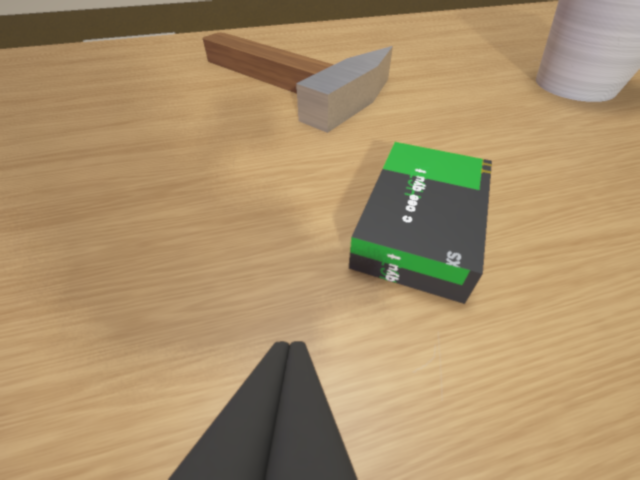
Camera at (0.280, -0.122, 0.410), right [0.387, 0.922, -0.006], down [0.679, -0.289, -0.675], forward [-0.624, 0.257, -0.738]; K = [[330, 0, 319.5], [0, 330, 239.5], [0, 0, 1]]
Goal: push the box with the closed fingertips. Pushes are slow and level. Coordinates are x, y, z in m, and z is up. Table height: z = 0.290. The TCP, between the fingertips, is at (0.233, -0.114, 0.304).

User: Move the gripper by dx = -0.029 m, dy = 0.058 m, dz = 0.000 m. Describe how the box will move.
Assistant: It slides along with almost no turn.

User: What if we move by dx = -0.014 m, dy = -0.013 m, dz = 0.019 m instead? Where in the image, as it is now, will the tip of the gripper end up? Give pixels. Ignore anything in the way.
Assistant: (230, 300)

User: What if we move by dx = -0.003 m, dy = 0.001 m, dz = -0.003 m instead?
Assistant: (291, 348)

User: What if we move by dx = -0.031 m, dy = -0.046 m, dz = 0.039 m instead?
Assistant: (78, 251)

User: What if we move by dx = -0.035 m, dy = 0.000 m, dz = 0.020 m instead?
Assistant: (253, 239)
